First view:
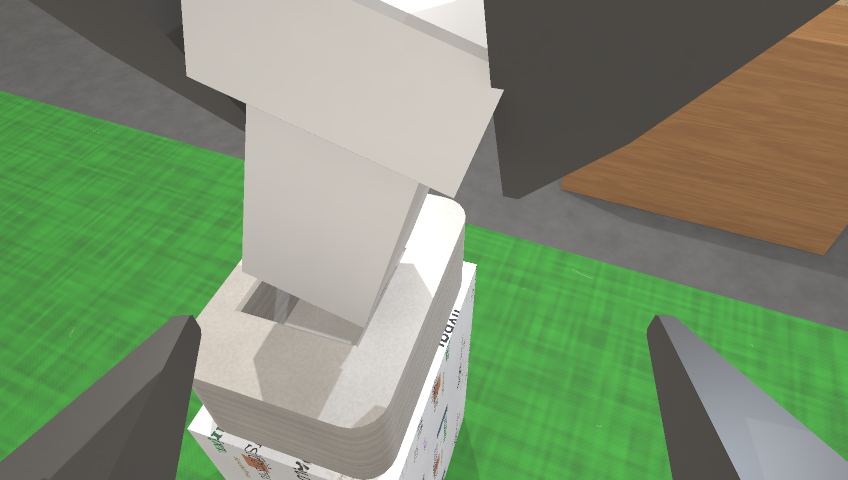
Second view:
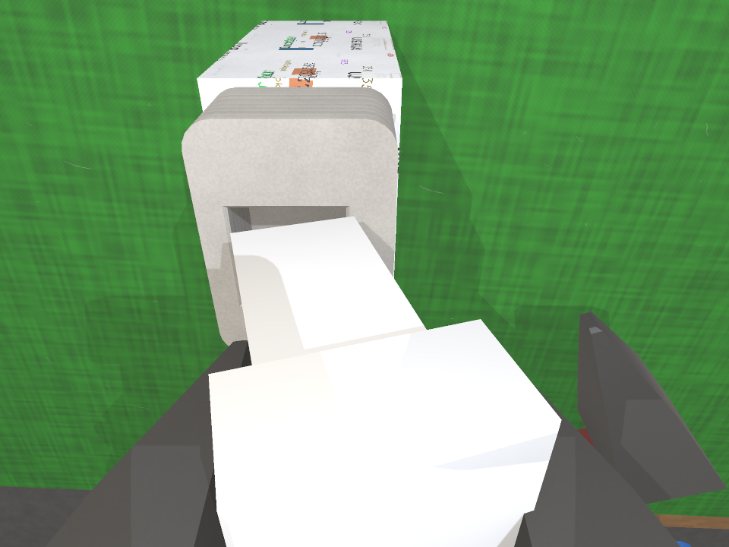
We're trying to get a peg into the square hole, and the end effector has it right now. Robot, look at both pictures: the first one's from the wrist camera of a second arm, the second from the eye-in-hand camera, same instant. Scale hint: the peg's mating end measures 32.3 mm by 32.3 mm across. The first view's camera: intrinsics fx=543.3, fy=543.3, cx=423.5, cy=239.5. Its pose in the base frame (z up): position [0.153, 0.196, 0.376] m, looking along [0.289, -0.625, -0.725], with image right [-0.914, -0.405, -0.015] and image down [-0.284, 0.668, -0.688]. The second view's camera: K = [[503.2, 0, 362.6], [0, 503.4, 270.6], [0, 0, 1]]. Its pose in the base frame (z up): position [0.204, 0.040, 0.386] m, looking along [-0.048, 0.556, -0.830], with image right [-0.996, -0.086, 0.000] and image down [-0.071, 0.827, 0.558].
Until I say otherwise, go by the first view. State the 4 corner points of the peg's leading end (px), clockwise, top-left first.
(304, 188), (409, 237), (364, 328), (241, 271)

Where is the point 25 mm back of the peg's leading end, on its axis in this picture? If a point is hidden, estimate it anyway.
(347, 187)

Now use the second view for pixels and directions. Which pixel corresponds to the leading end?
(298, 276)

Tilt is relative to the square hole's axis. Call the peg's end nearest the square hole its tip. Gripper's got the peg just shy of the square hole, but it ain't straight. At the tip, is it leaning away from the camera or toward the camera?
Away

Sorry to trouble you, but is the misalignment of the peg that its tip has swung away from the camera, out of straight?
Yes

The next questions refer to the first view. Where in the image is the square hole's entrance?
(324, 278)

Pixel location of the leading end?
(332, 252)

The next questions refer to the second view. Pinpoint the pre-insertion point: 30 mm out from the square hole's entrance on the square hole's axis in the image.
(276, 325)

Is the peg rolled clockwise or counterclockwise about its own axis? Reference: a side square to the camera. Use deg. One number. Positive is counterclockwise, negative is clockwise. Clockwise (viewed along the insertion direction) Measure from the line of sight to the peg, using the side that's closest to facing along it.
-12

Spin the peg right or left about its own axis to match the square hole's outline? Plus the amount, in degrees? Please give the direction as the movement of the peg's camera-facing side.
0°

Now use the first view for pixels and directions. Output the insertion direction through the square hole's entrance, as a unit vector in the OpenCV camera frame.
[0.02, 0.69, 0.73]

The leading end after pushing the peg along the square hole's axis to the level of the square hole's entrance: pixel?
(337, 278)

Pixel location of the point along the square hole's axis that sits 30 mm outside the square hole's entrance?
(305, 195)

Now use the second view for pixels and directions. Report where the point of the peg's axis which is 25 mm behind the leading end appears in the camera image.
(318, 332)

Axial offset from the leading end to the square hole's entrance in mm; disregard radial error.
10.3 mm

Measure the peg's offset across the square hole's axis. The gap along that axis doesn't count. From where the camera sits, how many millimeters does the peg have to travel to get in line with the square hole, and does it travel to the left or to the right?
3.0 mm, to the left

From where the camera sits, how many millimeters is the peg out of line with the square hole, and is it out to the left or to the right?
3.0 mm, to the right

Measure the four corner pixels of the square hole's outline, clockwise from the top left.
(226, 209), (346, 209), (348, 304), (242, 304)

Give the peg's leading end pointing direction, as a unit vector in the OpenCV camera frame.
[-0.29, -0.52, 0.81]

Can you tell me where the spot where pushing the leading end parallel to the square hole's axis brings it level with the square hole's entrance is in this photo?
(302, 256)

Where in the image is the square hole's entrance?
(291, 259)

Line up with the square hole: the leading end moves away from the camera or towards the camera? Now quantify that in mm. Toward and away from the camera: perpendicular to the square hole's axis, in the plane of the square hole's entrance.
1.8 mm away

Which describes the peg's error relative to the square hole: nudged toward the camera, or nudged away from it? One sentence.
It's nudged toward the camera.

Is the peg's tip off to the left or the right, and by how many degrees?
The left, 16°

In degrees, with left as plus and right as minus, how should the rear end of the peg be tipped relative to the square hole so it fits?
+16°

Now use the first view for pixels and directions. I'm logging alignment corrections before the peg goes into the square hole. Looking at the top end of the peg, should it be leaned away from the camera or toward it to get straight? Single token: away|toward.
away
